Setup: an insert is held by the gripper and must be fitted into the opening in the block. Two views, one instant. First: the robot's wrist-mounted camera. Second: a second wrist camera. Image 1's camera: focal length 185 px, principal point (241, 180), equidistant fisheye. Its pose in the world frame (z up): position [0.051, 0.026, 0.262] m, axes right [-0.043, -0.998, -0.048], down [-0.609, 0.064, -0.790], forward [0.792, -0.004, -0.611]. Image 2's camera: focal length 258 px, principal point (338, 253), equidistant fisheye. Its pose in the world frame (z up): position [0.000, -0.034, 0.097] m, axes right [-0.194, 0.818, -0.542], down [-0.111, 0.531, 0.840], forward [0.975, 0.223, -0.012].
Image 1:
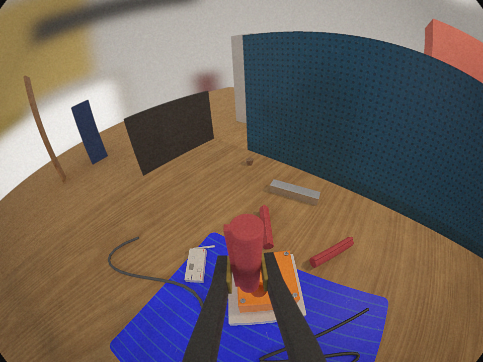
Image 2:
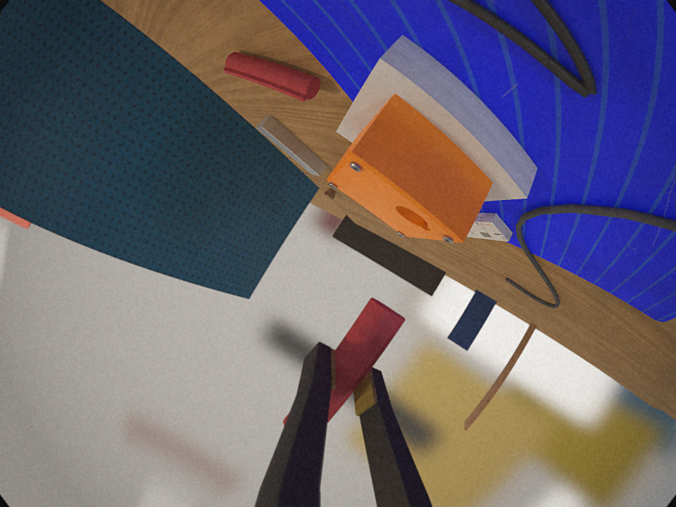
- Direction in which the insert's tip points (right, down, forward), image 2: [0.54, -0.84, 0.01]
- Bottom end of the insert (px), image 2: (386, 306)
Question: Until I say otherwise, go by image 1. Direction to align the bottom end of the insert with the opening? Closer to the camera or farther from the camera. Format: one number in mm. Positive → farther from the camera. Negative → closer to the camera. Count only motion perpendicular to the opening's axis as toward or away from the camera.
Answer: +9.7
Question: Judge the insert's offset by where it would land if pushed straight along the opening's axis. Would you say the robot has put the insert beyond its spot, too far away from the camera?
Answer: No
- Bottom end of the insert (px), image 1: (249, 283)
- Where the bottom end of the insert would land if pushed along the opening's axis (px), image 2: (434, 228)
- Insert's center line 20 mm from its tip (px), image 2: (363, 341)
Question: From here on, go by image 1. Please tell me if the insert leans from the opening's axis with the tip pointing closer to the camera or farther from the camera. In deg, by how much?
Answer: 0 degrees
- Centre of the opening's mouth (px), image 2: (411, 216)
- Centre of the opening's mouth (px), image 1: (258, 289)
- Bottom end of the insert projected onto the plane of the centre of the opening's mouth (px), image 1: (249, 297)
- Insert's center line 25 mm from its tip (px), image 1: (248, 272)
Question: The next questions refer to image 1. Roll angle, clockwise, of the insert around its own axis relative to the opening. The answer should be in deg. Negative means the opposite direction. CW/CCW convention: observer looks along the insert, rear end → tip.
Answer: 0
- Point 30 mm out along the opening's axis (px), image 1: (259, 279)
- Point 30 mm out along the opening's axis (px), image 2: (380, 267)
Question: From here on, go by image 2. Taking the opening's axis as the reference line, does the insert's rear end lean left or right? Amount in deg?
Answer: 0 degrees
